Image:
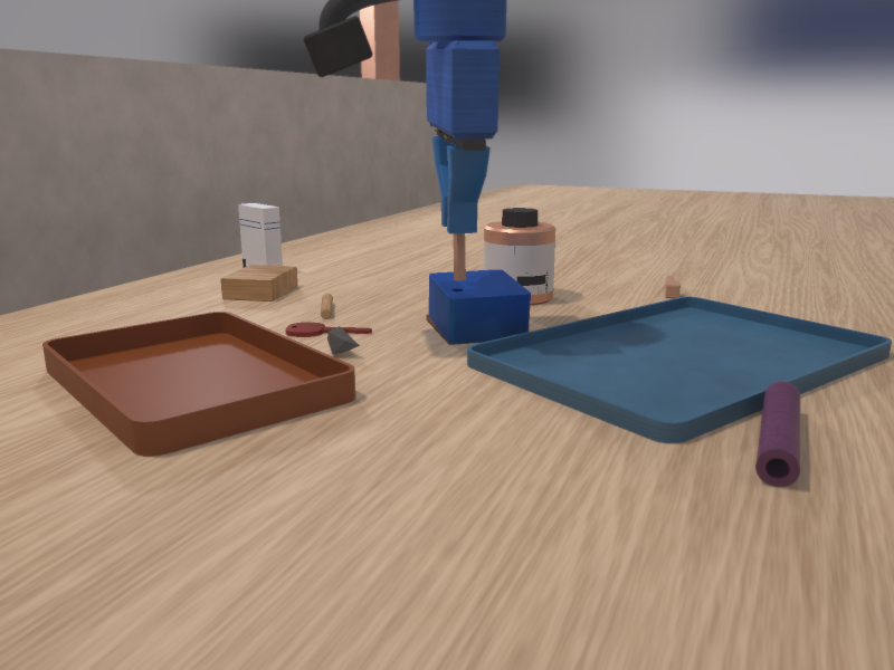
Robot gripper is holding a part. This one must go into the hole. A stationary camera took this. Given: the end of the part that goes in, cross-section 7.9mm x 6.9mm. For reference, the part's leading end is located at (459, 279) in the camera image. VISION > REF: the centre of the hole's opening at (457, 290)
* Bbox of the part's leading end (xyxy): [454, 278, 465, 280]
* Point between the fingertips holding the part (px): (458, 228)
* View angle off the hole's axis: 73 degrees
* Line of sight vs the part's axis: 81 degrees
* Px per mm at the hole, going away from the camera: 0.4
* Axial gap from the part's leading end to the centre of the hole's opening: 0.73 cm
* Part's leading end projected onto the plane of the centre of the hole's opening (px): (459, 290)
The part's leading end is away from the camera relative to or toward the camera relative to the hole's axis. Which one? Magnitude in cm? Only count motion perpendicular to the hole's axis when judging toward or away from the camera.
Unclear from this view: probably between 0.70 cm toward and 0.40 cm away. A closer look or another angle would help.
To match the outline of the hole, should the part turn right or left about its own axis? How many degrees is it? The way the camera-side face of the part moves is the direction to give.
Hard to tell from this view: somewhere between 11 degrees left and 33 degrees right. I'd look again from closer, or from another side.
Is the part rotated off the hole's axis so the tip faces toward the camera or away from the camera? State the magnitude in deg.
Toward, 6 degrees
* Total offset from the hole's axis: 0.16 cm
